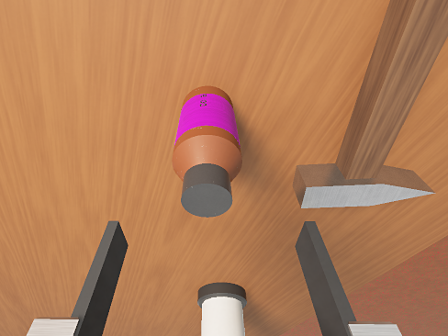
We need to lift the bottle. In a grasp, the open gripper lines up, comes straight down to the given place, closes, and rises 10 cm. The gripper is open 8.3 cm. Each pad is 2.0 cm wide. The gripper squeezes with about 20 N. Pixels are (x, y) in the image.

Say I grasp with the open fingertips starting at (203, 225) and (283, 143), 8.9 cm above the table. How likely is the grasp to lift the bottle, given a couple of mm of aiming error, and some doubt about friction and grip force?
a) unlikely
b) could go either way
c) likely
a
